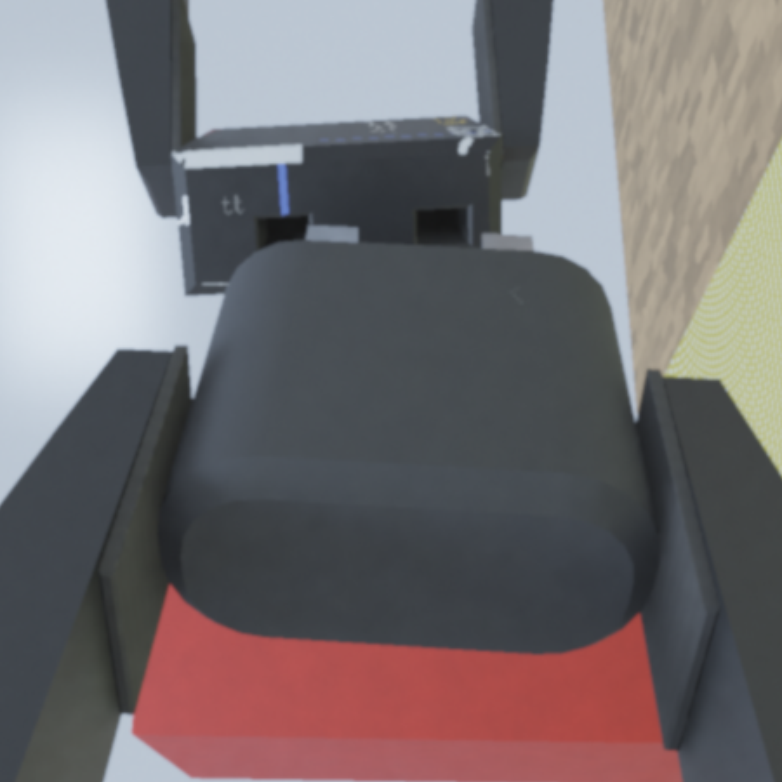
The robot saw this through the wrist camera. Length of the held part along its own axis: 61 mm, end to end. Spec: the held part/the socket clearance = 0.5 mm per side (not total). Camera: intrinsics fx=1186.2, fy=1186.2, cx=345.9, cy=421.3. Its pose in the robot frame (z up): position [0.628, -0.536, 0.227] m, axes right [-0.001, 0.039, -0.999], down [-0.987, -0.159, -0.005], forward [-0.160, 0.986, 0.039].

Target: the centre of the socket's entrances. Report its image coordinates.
(363, 231)
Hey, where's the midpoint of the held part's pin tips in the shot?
(419, 242)
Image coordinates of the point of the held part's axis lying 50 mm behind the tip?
(408, 495)
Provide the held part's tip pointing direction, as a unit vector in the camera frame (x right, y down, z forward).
[0.07, -0.60, 0.80]
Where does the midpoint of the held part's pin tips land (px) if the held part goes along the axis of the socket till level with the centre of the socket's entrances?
(414, 227)
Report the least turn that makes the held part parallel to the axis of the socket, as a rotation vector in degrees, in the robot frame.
[4, -1, 19]
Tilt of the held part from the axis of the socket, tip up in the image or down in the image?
Up
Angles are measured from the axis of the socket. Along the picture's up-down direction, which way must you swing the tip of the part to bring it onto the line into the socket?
Downward
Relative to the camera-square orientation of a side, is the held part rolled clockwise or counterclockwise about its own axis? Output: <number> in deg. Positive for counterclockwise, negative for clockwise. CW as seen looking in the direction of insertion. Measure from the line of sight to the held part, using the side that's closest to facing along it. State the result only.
-1
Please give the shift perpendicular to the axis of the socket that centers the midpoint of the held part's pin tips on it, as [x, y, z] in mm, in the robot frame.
[-0.4, -0.2, 7.0]
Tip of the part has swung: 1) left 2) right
2
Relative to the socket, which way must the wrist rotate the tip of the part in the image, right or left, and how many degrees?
Left, 4 degrees
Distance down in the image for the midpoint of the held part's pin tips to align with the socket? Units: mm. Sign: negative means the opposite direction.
0
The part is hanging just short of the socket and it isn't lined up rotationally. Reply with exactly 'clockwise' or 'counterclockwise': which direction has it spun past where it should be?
clockwise
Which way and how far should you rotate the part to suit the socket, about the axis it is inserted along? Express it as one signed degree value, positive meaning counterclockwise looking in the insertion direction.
+5°
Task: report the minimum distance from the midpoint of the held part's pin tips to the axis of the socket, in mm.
7 mm
